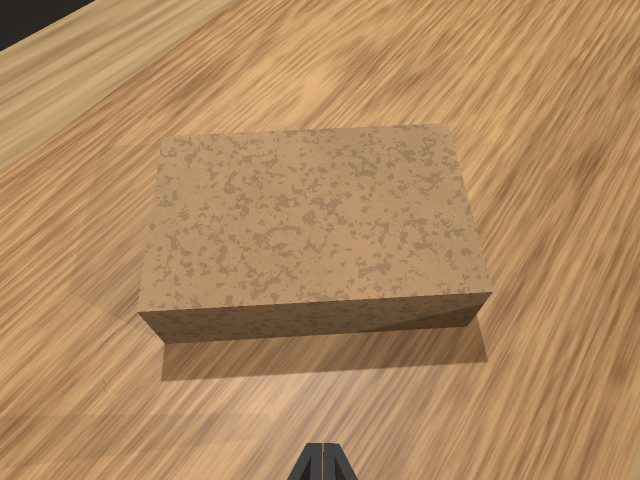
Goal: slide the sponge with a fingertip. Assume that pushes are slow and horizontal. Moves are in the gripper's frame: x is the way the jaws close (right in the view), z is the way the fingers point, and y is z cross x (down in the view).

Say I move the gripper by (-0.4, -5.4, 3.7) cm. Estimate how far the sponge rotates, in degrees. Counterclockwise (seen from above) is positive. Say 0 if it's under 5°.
0

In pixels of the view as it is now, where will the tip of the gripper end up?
(311, 240)

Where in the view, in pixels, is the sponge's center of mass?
(311, 229)

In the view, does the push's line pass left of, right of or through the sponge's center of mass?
Through it

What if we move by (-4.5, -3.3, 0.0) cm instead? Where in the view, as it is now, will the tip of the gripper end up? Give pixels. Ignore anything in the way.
(150, 327)

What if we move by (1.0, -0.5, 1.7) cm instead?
(355, 405)

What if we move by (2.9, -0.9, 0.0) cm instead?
(433, 421)

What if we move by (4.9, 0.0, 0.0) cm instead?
(508, 454)
